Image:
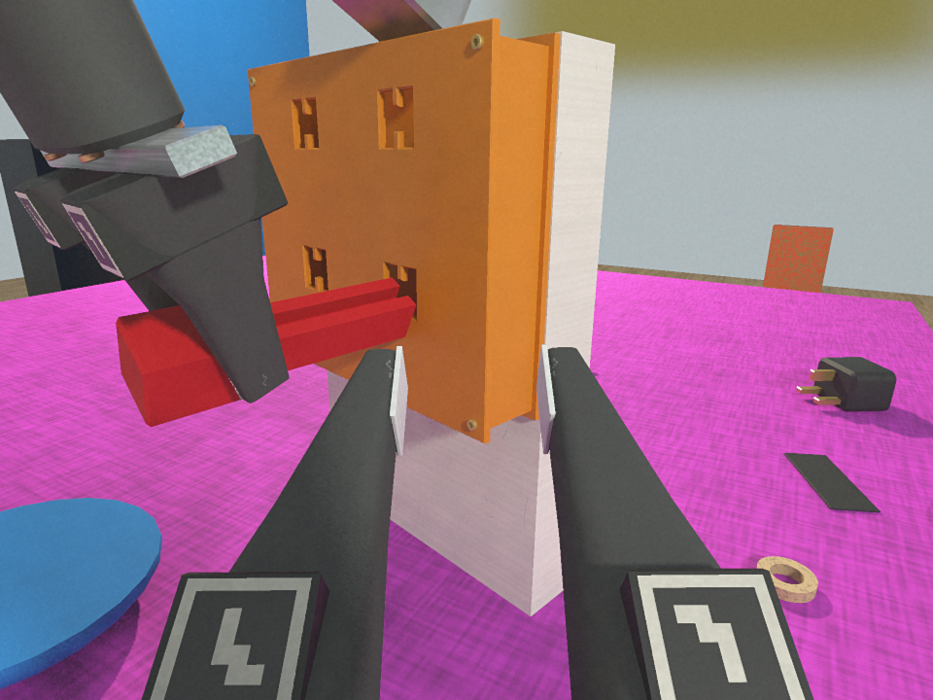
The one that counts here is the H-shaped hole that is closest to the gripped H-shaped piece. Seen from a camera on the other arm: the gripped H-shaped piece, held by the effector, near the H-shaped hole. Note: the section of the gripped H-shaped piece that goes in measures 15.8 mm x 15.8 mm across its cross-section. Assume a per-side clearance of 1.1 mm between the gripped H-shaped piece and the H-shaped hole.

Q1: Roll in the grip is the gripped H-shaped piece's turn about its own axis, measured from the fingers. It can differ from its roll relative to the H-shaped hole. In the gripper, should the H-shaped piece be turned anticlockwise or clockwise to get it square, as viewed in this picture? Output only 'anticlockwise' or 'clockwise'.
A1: anticlockwise

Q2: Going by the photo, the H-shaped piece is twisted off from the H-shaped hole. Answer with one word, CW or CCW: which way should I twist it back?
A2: CCW

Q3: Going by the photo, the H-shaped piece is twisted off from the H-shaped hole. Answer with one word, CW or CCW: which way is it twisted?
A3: CW

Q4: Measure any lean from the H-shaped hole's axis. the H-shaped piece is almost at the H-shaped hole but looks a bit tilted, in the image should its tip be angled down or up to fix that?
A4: its tip should be angled down.

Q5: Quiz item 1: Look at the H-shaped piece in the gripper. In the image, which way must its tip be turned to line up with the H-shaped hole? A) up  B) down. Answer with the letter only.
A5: B

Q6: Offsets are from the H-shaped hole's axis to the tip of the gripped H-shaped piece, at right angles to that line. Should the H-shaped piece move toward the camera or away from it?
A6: toward

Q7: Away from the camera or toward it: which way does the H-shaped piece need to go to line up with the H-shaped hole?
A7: toward

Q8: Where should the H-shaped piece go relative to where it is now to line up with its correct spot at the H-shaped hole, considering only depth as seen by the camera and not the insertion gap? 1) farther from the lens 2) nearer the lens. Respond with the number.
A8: 2

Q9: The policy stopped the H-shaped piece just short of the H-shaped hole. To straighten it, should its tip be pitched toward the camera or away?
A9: Its tip should be pitched away from the camera.

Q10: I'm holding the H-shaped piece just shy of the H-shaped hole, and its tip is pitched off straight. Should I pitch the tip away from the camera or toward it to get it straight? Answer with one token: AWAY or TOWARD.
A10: AWAY

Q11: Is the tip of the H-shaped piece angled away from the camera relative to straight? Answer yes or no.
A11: no

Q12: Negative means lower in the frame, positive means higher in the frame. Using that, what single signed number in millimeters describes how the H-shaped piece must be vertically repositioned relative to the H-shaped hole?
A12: +5.7 mm
